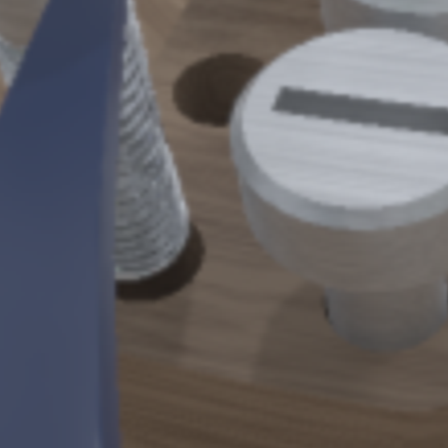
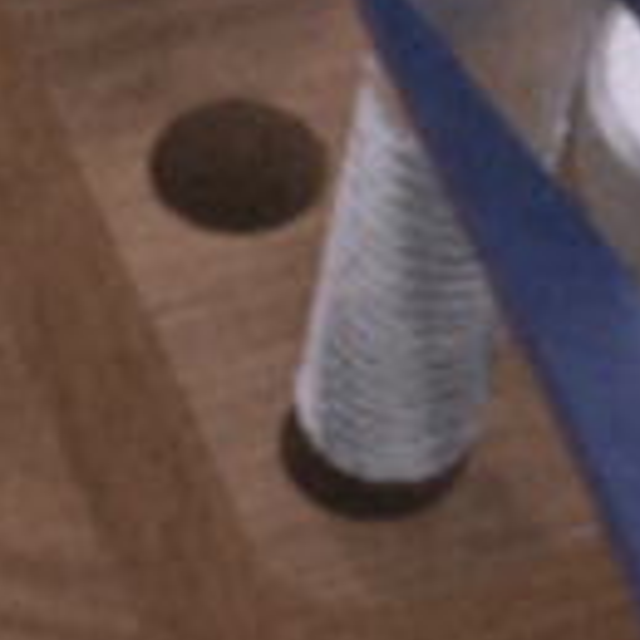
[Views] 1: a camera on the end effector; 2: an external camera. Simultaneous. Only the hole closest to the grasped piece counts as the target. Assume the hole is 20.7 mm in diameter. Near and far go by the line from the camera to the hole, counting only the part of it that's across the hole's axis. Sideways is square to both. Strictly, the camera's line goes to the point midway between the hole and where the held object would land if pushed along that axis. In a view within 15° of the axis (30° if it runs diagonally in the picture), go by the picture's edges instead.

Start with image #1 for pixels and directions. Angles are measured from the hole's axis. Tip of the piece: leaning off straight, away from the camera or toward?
Away
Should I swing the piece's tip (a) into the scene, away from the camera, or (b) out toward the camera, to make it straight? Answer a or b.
b
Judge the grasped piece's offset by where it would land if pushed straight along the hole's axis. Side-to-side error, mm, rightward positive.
-1.1 mm
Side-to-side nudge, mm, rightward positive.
1.1 mm
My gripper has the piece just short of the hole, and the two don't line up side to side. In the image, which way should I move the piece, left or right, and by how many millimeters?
Right, 1.1 mm
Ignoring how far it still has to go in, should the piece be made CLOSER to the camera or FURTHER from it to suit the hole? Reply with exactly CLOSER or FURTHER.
FURTHER
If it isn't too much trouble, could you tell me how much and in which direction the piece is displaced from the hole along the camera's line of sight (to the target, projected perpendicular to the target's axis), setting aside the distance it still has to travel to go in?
2.0 mm toward the camera
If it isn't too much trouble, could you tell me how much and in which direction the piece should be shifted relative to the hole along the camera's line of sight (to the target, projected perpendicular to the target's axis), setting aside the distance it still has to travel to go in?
2.0 mm away from the camera
